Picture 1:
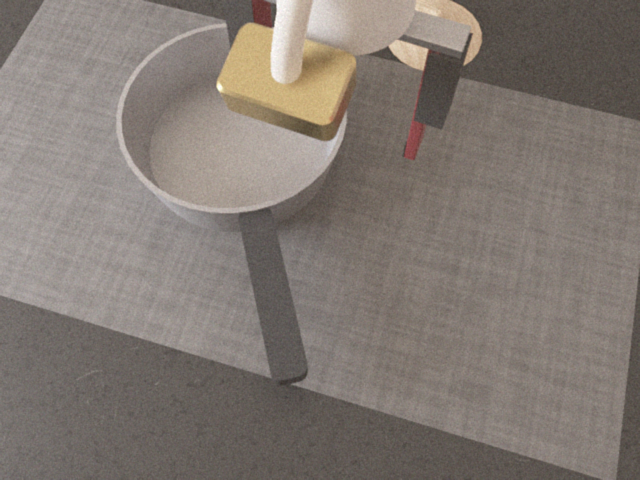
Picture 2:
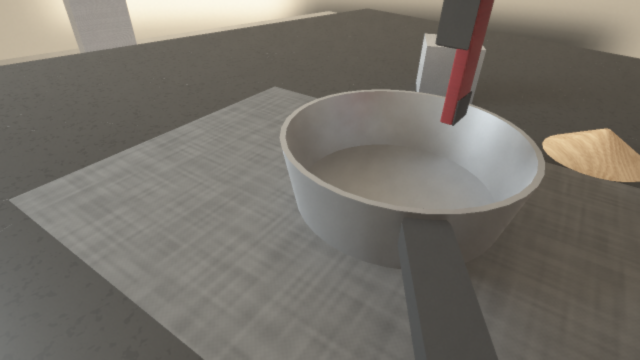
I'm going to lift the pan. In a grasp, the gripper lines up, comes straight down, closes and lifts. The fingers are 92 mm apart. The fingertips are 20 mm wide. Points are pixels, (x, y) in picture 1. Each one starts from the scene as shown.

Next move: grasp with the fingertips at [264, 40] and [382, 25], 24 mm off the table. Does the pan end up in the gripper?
No

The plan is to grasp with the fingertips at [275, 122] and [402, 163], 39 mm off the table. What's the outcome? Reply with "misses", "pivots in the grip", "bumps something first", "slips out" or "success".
pivots in the grip
